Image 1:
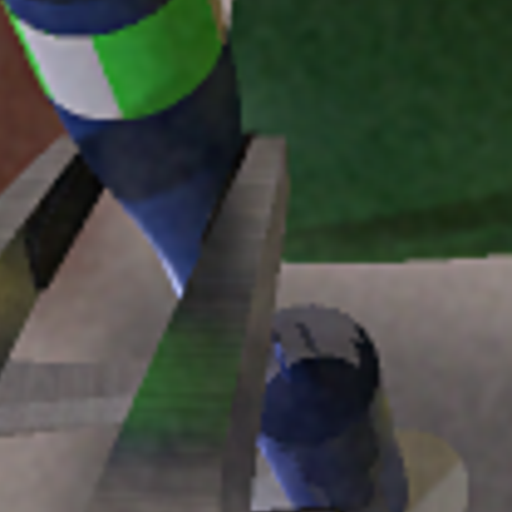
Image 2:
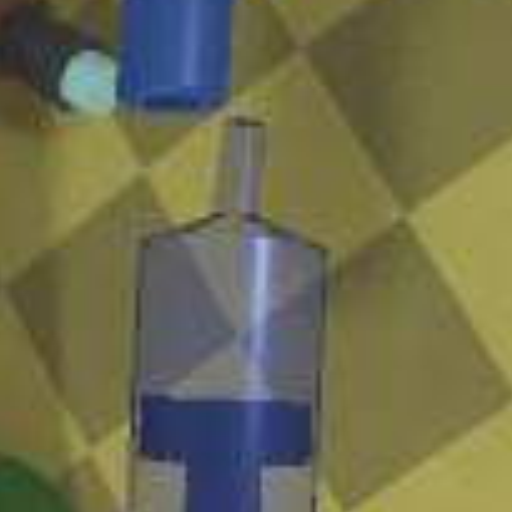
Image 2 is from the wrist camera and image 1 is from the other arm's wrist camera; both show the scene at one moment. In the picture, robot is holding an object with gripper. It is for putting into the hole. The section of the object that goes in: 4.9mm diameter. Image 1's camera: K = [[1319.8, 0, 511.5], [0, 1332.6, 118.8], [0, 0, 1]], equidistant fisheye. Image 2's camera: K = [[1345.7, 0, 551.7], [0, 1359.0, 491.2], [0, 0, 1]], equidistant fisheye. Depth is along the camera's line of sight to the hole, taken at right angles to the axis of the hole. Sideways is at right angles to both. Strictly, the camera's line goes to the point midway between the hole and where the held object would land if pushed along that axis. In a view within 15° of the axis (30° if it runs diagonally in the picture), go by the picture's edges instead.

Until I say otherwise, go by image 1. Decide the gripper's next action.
Shift the object 5.4 mm left and 7.9 mm to the far side. Then guide it straight in.

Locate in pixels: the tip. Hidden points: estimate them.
(289, 333)

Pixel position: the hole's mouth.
(225, 292)

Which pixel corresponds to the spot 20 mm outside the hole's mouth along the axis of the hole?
(254, 362)

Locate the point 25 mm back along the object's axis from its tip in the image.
(318, 408)

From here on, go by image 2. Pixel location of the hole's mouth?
(171, 103)

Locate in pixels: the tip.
(243, 121)

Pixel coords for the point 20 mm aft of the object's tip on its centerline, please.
(230, 324)

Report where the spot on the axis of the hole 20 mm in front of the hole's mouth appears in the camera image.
(164, 316)

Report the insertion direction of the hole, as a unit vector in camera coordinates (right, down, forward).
[0.01, -1.00, -0.06]

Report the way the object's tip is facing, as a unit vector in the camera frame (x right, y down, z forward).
[0.05, -1.00, -0.06]

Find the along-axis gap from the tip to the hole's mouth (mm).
0.2

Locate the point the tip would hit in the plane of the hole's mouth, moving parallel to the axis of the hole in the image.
(243, 119)

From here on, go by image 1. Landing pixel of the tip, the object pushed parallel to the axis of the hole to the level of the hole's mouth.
(289, 332)
